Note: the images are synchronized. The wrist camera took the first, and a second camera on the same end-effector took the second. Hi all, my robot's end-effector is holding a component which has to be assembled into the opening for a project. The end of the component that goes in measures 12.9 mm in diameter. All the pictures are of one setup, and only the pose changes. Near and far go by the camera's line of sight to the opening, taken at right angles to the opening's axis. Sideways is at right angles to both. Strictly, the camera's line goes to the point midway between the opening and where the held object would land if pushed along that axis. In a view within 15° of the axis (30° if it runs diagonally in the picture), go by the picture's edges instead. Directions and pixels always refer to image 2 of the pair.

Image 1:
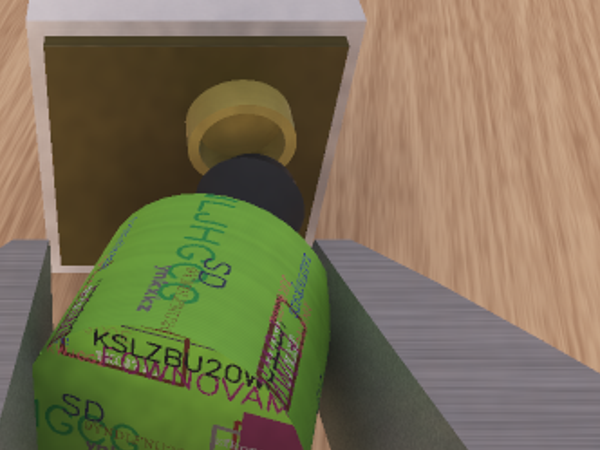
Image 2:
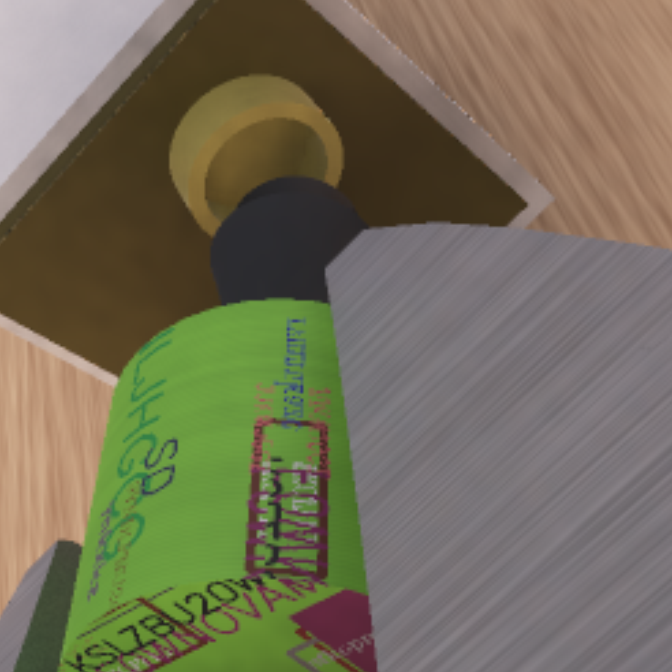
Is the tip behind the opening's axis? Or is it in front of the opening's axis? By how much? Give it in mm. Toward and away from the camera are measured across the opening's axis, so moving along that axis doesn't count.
In front, 4 mm

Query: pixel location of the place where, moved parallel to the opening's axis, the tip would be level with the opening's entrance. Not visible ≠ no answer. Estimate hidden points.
[247, 158]

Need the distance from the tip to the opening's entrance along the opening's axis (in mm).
14 mm

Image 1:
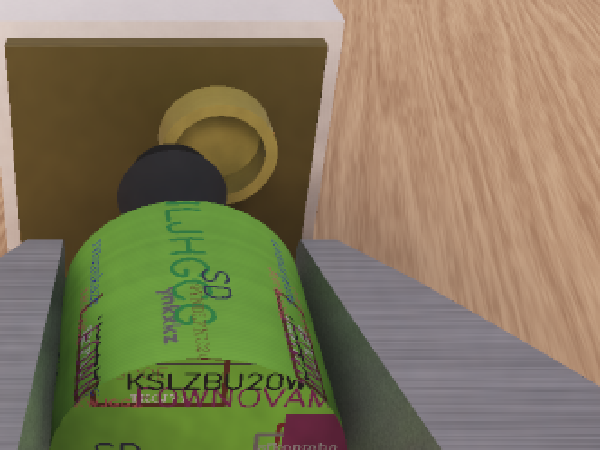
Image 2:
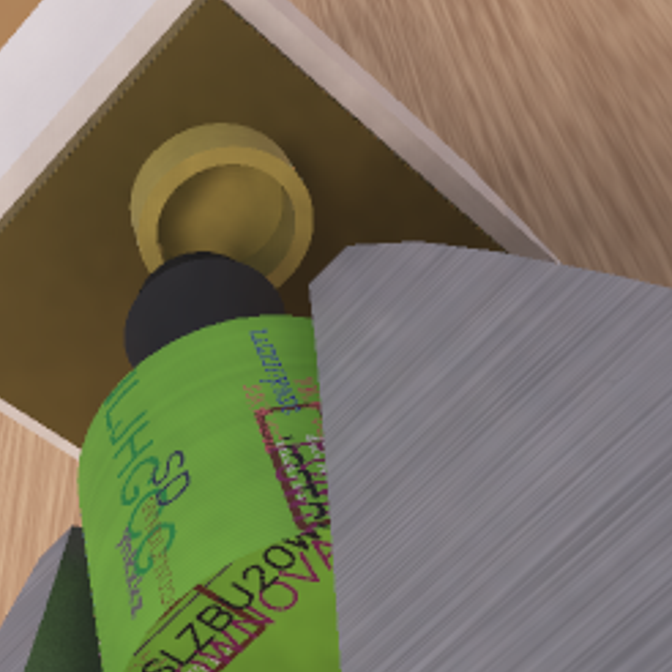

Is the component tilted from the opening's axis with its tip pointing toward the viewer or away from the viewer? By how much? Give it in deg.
0°

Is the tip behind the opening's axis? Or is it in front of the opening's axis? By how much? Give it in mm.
Behind, 5 mm

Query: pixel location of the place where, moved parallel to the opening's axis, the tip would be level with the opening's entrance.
[192, 292]

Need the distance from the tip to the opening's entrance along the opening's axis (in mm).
3 mm

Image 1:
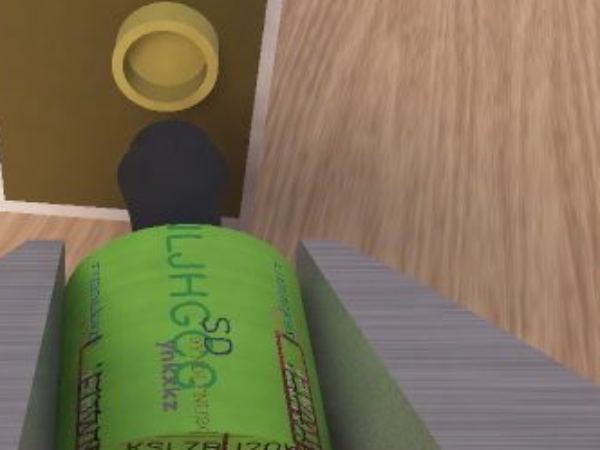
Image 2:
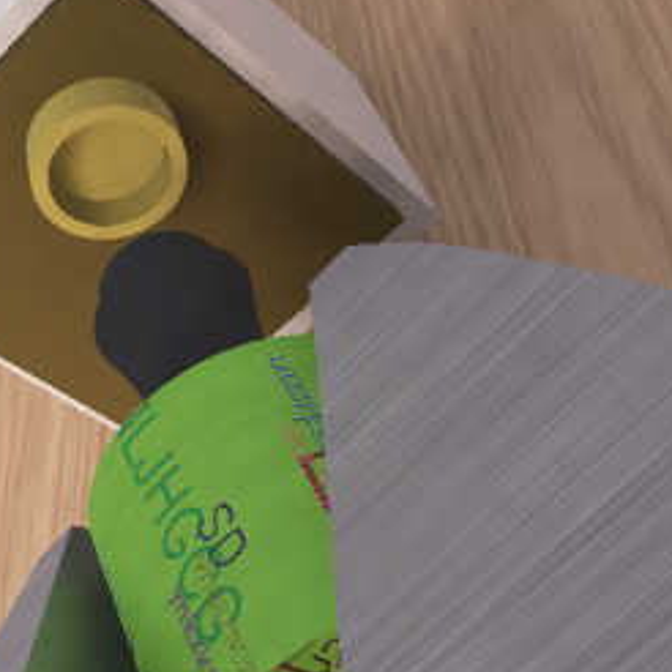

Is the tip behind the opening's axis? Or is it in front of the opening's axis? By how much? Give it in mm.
In front, 1 mm

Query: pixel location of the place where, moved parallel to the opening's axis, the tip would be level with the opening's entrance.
[125, 159]

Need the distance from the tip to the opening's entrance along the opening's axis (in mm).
23 mm

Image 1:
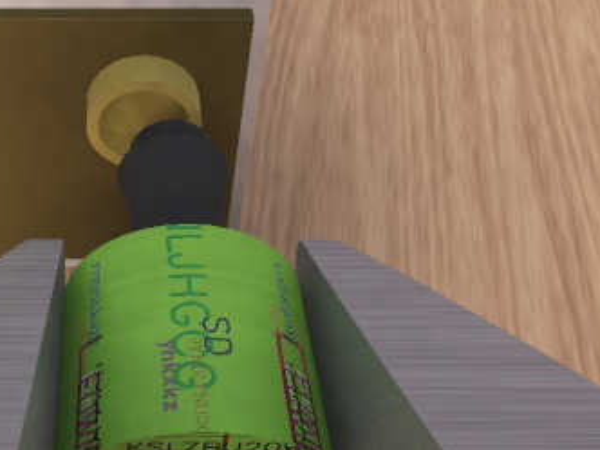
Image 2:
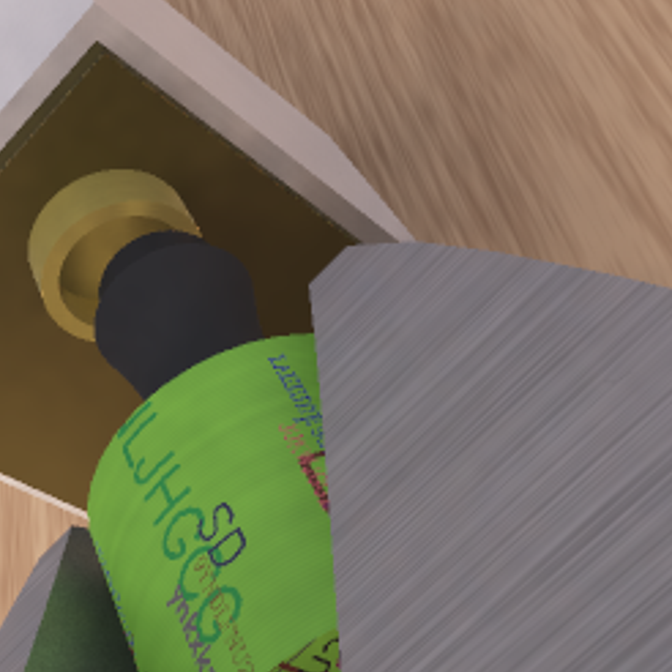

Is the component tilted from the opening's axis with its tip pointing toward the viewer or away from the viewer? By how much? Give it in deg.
Toward, 1°

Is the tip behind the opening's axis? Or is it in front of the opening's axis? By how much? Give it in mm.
In front, 3 mm

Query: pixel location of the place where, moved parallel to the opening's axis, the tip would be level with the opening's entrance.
[137, 240]

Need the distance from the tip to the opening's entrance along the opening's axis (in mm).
8 mm
